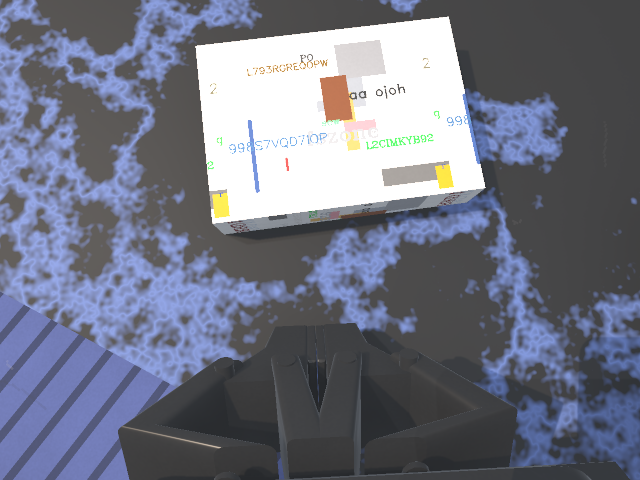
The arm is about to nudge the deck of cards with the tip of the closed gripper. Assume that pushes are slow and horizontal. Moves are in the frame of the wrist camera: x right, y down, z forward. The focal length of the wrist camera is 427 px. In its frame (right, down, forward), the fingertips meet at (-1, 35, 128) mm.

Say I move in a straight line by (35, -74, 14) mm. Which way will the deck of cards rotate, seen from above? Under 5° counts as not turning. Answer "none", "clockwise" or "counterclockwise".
counterclockwise

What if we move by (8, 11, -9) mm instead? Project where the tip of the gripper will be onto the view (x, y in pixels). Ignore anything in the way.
(345, 406)
